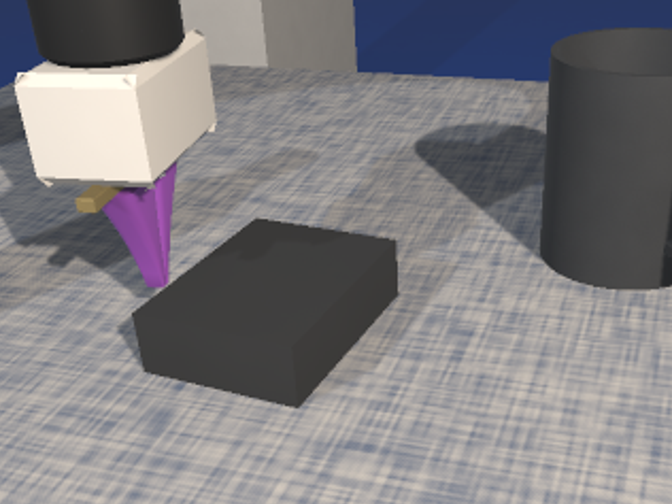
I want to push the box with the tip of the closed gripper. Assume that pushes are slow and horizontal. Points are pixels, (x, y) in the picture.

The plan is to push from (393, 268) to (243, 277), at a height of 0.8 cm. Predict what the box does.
It slides, and turns counterclockwise by about 20° (seen from above).
